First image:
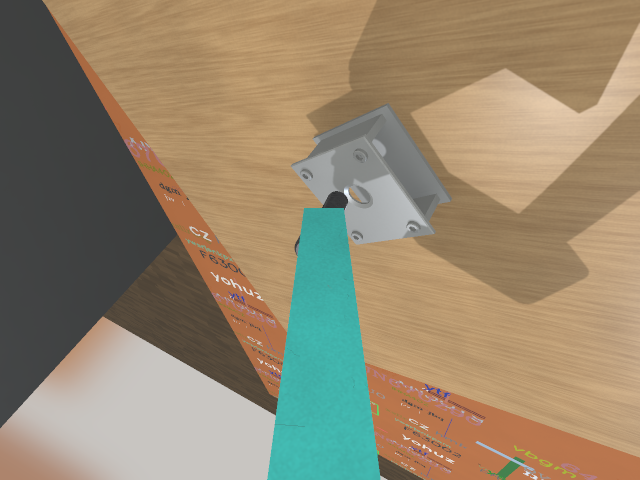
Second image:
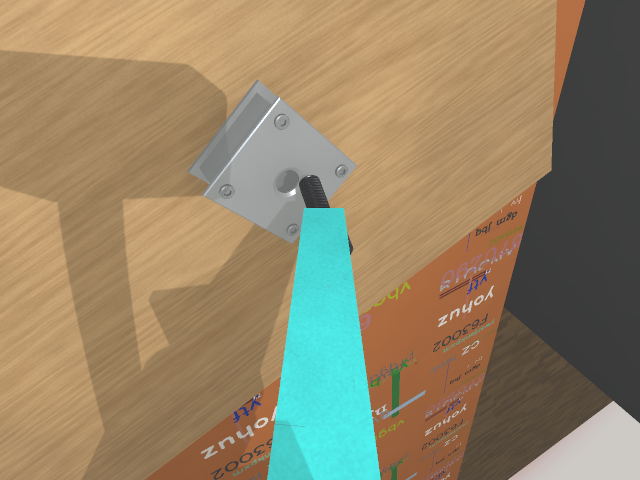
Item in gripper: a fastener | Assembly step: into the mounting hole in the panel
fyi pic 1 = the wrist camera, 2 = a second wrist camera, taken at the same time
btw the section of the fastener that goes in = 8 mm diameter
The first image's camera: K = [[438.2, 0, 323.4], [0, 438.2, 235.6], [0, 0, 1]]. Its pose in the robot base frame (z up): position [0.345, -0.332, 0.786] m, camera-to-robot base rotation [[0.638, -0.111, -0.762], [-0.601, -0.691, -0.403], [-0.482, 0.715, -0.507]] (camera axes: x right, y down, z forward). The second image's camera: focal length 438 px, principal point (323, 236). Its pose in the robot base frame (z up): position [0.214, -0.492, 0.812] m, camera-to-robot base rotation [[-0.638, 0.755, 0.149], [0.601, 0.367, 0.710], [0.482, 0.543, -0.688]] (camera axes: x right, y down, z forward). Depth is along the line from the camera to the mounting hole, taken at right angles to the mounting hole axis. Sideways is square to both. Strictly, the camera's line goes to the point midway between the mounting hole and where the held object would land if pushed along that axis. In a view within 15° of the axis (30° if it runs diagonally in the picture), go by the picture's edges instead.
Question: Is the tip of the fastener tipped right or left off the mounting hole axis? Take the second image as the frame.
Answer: Right
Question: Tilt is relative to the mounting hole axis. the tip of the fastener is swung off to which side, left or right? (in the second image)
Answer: right
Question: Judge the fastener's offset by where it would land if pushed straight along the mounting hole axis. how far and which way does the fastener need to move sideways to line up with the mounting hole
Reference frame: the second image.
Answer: 5.4 mm left
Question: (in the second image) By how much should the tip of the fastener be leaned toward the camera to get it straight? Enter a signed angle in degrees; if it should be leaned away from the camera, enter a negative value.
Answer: -7°
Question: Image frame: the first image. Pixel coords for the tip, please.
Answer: (338, 199)
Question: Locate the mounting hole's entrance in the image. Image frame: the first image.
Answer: (358, 196)
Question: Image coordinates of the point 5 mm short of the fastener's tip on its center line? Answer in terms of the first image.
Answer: (334, 207)
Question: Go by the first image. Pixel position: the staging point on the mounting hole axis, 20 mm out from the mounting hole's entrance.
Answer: (332, 234)
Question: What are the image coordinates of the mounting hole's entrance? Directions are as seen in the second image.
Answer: (288, 182)
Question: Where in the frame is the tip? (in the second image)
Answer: (309, 182)
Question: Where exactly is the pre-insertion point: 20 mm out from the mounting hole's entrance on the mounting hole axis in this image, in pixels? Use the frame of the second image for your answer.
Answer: (314, 210)
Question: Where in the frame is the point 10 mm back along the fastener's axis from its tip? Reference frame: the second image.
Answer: (316, 203)
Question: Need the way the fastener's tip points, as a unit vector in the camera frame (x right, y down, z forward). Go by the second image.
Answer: [-0.28, -0.79, 0.55]
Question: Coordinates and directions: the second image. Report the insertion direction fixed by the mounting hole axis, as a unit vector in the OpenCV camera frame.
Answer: [-0.48, -0.54, 0.69]
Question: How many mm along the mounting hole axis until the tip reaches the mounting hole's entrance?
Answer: 4.5 mm
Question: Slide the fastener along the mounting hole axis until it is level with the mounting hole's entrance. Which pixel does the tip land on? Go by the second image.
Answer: (303, 176)
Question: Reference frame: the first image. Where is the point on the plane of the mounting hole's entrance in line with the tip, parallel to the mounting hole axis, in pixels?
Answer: (343, 191)
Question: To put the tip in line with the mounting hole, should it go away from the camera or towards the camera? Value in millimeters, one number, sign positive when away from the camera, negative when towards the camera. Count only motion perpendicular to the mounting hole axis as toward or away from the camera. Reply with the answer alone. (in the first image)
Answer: -2.7
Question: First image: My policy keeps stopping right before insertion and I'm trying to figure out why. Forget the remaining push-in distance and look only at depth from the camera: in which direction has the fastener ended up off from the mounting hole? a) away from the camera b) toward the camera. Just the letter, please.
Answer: a
